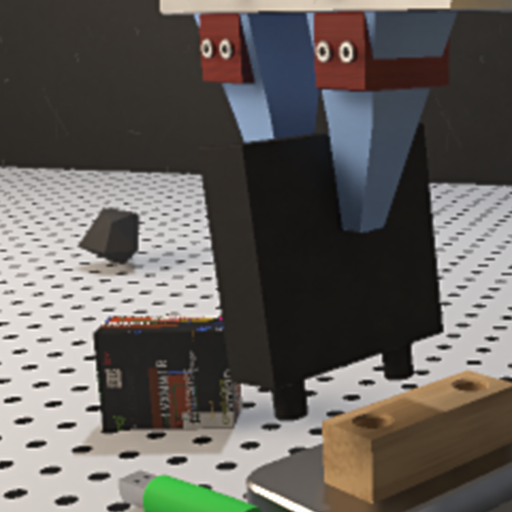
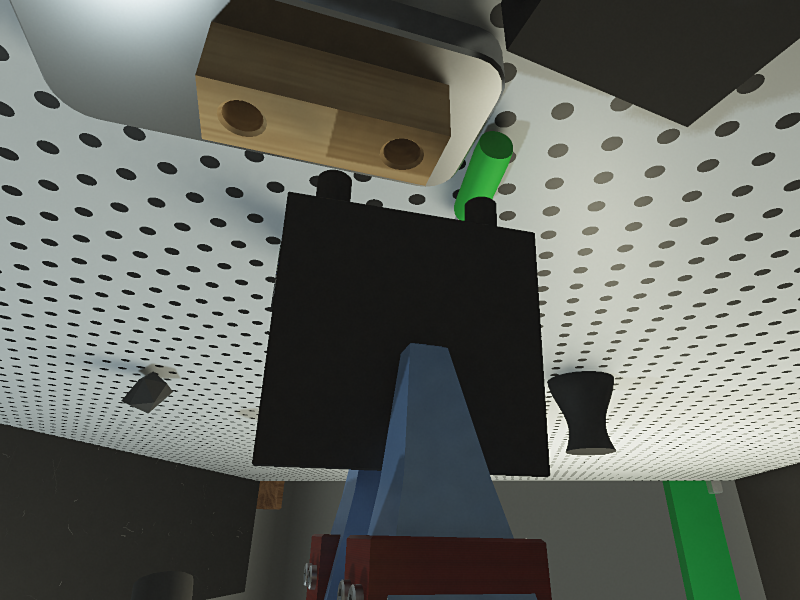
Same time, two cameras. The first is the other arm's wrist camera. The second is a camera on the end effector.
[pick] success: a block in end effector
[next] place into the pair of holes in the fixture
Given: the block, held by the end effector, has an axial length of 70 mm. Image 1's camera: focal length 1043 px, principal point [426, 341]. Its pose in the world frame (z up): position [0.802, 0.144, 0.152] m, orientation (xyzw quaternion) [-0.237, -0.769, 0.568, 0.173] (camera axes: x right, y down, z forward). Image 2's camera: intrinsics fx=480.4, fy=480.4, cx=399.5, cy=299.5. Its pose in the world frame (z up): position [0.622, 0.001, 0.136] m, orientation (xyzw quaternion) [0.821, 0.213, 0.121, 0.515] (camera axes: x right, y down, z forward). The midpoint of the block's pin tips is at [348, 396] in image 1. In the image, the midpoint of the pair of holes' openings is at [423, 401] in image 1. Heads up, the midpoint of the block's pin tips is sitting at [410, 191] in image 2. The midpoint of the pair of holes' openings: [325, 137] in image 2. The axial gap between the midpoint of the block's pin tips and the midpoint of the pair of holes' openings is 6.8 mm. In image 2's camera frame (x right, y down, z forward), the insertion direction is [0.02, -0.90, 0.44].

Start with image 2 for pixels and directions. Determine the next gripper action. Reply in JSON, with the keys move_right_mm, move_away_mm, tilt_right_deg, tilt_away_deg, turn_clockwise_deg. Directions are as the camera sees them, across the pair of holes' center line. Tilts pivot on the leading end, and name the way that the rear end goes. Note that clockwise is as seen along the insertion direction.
{"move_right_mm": -22.5, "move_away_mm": -9.5, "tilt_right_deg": 0, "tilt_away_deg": -7, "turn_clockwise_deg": 1}
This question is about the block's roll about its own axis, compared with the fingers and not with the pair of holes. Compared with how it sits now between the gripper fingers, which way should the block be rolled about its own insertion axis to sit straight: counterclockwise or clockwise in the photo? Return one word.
clockwise
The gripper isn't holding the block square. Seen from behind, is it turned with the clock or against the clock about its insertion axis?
It's turned against the clock.
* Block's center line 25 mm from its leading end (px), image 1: [337, 305]
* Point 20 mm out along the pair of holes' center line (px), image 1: [423, 334]
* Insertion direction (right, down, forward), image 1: [0.00, 0.96, 0.29]
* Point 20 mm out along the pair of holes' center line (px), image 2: [317, 202]
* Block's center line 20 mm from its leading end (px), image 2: [408, 260]
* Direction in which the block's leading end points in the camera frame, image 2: [0.04, -0.94, 0.34]
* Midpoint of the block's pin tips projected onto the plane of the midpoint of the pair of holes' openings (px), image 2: [410, 171]
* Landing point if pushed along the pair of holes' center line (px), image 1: [349, 419]
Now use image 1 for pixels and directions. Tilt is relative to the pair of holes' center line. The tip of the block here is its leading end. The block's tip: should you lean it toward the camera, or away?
away
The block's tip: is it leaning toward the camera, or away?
toward
